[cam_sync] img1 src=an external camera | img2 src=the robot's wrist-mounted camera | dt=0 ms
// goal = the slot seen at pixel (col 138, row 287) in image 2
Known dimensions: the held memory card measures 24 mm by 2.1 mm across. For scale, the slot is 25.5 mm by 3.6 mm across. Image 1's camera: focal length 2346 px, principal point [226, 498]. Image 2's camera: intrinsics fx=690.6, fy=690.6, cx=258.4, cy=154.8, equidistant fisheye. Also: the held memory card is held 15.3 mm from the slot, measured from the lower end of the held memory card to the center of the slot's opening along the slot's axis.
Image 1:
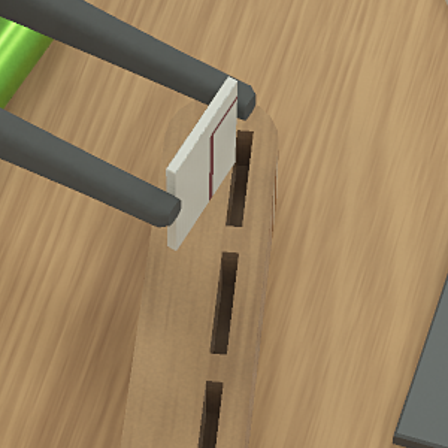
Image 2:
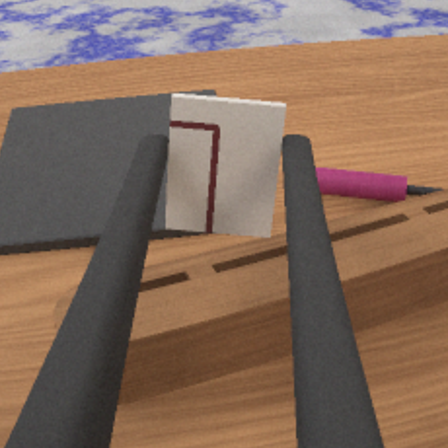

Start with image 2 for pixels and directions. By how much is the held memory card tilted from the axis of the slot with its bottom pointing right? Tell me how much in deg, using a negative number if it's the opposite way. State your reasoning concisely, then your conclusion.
Bottom at [217, 231]
30 mm back along its center line: [228, 108]
If it were straight, that would be at [213, 111]
The difference has a component of 15.3 px right
At about 4.78 px/mm, that's 15.3 / 4.78 = 3.2 mm
Its tail end leans asin(3.2 / 30) = 6° that way, so its bottom points left
Answer: -6
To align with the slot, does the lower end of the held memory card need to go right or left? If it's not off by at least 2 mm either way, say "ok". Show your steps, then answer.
Bottom at [217, 231], slot at [138, 287]
Gap along the axis ≈ 15.3 mm
Pushed straight in, it lands at [219, 283]
Its miss has a component of 81.2 px right
Scale that way ≈ 4.15 px/mm
Offset = 81.2 / 4.15 = 19.6 mm
Answer: Left
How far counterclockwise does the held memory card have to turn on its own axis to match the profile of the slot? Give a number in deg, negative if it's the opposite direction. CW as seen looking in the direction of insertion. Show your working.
Across its bottom, its midline runs from [165, 226] to [270, 236]
Matched to the slot, that would run from [167, 238] to [265, 225]
So it's rolled about 24° clockwise
Answer: 24
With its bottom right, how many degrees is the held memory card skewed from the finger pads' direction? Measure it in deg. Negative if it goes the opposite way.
-6
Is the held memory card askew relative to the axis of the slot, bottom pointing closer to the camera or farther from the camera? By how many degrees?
3° closer
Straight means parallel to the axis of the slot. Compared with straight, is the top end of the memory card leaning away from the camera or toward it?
Away
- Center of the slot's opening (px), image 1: [239, 178]
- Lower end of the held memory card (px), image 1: [201, 204]
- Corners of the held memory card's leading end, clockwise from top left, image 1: [226, 158], [235, 162], [176, 251], [167, 246]
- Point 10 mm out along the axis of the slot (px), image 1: [240, 149]
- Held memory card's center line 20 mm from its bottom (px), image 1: [201, 155]
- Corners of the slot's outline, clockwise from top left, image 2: [86, 295], [186, 271], [191, 279], [89, 304]
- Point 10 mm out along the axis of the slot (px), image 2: [134, 254]
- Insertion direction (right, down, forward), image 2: [0.00, 0.88, 0.47]
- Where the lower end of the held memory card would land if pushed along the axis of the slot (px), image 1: [202, 246]
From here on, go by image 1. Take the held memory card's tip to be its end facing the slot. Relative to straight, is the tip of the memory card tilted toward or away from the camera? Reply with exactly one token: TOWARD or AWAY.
AWAY
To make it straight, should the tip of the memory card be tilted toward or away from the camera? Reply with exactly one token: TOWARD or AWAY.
TOWARD
